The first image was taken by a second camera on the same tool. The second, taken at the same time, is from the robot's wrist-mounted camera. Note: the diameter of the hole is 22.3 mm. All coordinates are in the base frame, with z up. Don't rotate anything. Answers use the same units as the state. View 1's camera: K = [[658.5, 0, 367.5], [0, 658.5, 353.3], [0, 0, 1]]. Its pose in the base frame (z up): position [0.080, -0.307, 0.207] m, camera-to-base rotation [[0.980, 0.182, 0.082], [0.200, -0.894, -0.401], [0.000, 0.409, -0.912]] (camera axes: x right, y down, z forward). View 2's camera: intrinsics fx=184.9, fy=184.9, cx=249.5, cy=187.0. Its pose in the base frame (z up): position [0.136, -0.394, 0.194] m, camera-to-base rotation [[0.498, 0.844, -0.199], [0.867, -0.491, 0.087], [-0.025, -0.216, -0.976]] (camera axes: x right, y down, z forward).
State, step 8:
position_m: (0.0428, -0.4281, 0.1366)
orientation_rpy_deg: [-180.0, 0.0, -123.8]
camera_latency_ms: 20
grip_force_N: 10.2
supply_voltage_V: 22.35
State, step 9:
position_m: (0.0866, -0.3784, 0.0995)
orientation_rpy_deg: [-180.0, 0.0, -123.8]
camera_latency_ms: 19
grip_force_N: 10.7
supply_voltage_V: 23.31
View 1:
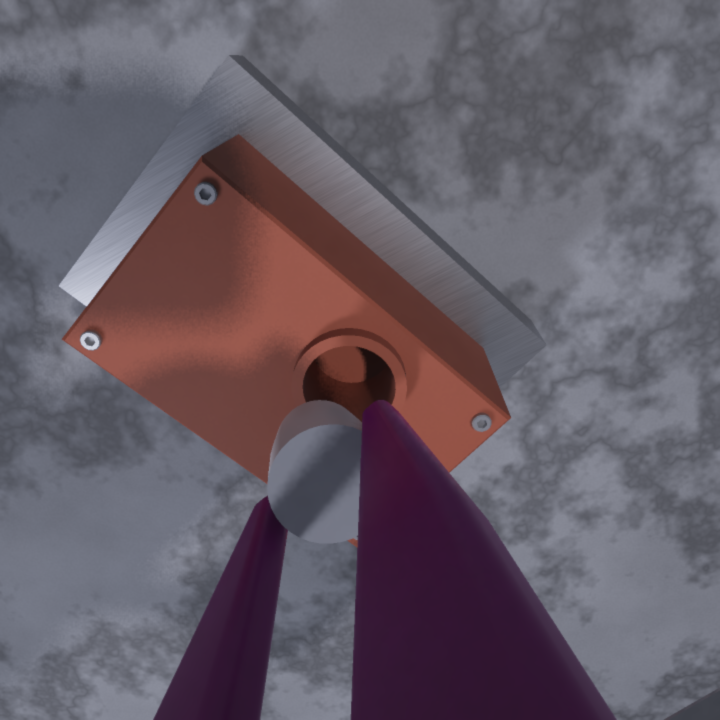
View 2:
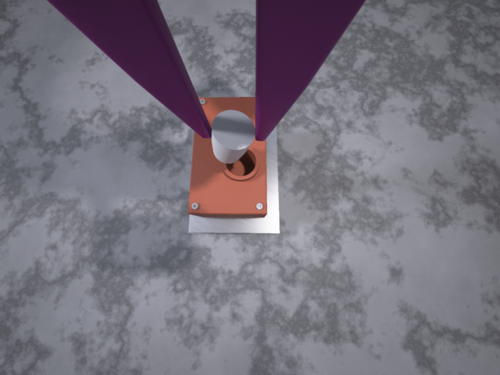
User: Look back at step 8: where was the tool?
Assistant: (0.0428, -0.4281, 0.1366)

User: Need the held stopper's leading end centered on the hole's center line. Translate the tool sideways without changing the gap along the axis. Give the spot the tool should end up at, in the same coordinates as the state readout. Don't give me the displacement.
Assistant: (0.0918, -0.3729, 0.0995)
